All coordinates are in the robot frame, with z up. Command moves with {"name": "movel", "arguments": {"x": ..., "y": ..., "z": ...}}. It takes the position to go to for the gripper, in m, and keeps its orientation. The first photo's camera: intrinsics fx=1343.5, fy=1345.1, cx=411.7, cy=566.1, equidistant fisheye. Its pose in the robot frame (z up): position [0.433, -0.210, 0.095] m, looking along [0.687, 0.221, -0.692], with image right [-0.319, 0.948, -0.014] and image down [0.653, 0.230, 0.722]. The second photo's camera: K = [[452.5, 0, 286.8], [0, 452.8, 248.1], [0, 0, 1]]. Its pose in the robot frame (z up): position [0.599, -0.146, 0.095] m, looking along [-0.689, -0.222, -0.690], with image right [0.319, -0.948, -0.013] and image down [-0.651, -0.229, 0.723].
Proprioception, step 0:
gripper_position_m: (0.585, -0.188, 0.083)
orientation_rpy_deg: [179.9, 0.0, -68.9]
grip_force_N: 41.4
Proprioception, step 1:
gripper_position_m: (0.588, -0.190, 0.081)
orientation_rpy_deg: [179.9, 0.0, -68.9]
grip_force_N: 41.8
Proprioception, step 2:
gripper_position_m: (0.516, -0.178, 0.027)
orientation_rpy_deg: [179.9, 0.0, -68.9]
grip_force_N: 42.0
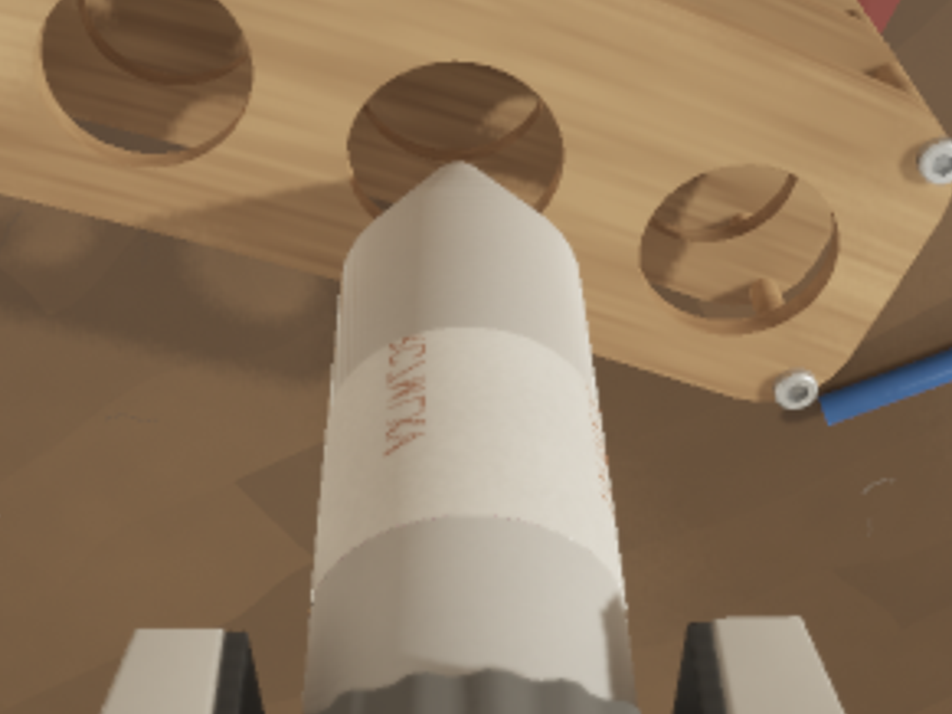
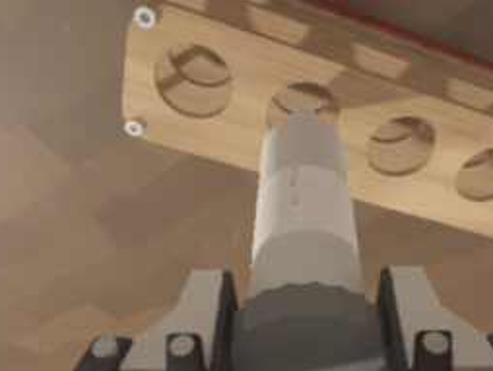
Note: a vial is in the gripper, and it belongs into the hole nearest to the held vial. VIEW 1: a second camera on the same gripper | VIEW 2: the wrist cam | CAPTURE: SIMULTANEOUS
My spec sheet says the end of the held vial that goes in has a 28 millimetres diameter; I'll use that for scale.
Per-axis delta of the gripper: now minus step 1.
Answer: (-0.072, 0.012, -0.054)
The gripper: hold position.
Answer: {"name": "movel", "arguments": {"x": 0.516, "y": -0.178, "z": 0.027}}
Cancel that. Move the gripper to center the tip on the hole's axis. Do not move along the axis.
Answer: {"name": "movel", "arguments": {"x": 0.514, "y": -0.179, "z": 0.027}}
